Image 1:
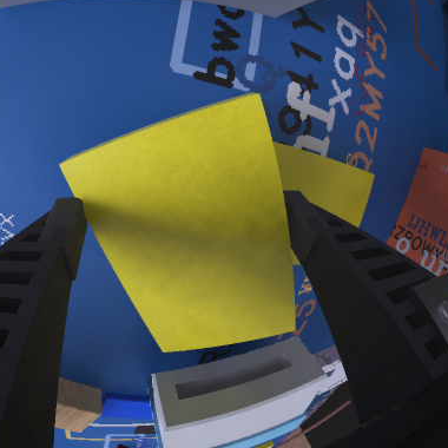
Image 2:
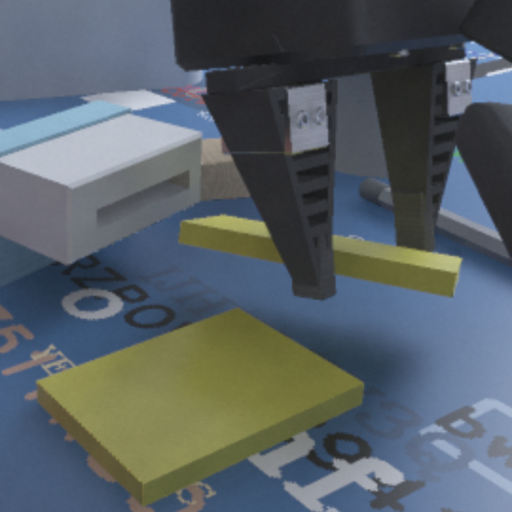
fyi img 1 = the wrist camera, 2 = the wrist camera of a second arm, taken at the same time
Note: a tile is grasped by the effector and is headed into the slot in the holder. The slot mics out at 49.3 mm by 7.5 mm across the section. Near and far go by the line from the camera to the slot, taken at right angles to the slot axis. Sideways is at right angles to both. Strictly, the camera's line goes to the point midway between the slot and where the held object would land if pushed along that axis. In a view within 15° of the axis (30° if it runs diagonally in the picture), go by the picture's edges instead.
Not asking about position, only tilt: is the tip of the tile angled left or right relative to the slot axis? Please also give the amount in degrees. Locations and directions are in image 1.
15° right
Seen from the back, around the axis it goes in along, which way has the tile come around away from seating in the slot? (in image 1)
Clockwise
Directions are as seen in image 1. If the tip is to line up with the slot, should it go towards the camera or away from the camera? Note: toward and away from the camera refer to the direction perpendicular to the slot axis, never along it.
Towards
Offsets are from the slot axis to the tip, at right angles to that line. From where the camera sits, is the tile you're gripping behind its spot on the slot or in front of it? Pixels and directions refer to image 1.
Behind
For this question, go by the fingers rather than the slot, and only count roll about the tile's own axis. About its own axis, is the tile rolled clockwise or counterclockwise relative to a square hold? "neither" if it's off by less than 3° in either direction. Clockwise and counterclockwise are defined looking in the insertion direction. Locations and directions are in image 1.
Clockwise
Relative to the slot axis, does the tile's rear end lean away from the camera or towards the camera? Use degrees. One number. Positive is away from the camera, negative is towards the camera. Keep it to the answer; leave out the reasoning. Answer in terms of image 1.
-9
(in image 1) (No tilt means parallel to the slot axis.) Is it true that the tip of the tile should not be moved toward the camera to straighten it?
No
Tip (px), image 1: x=227, y=337
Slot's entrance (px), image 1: x=236, y=377
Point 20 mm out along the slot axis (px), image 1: x=245, y=346
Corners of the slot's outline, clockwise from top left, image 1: x=174, y=384, x=284, y=353, x=292, y=365, x=178, y=399
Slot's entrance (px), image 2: x=145, y=198
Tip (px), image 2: x=202, y=227
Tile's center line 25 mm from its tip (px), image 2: x=278, y=242
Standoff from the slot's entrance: 20.4 mm
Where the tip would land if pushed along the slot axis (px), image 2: x=153, y=211
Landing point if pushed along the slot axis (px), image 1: x=221, y=369
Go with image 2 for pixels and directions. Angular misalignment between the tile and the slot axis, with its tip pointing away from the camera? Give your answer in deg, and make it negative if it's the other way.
-16
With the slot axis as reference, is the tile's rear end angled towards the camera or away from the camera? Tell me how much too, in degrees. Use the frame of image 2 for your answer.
16° away
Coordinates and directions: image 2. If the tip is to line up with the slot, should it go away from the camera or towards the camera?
Towards
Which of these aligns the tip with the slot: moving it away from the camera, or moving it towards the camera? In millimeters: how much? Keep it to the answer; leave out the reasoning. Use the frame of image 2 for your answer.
6.8 mm towards
